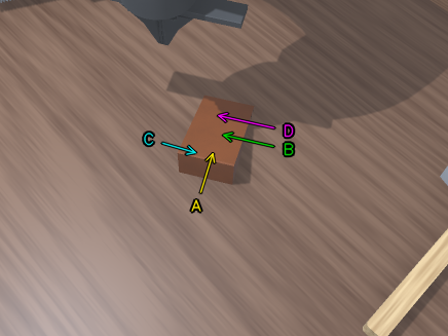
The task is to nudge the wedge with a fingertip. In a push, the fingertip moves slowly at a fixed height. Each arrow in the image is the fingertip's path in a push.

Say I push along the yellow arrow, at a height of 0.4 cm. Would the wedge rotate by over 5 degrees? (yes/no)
no
